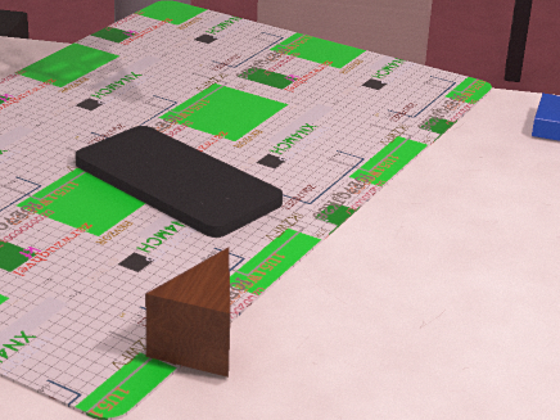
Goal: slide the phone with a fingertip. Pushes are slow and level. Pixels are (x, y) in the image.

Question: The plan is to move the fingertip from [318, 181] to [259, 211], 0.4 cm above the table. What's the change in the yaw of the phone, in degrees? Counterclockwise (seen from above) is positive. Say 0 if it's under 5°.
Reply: -18

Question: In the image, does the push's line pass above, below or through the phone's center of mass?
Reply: Below it

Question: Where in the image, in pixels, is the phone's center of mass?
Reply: [176, 177]
